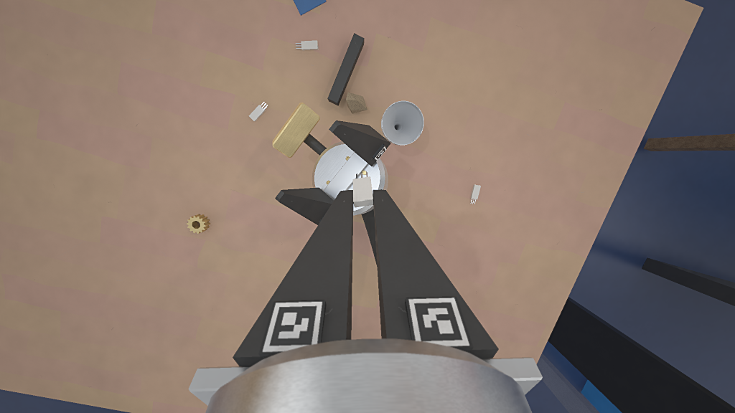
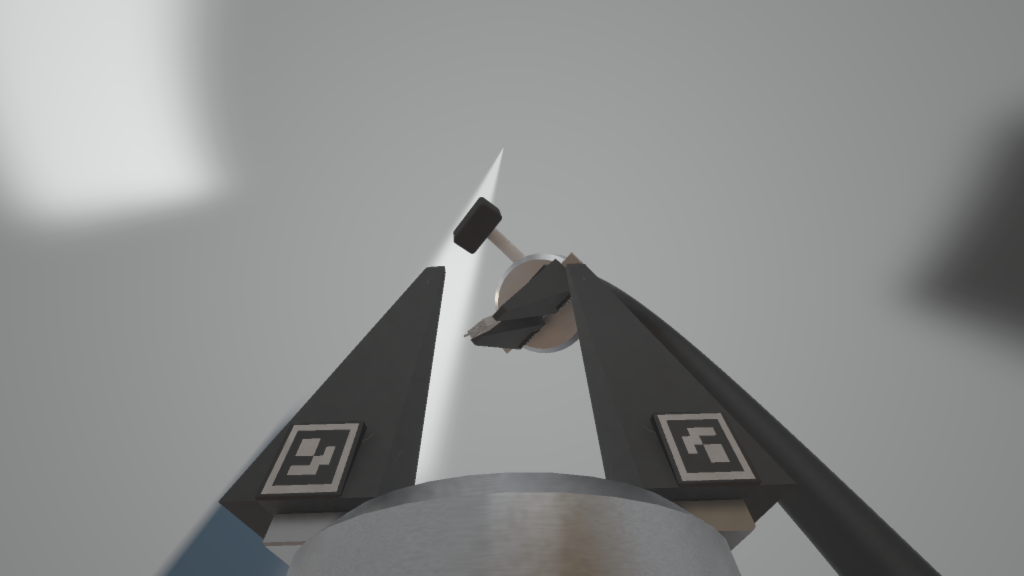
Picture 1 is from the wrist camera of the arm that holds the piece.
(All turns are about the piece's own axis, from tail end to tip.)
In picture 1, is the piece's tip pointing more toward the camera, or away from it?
Away
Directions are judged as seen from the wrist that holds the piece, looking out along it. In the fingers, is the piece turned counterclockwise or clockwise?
Counterclockwise
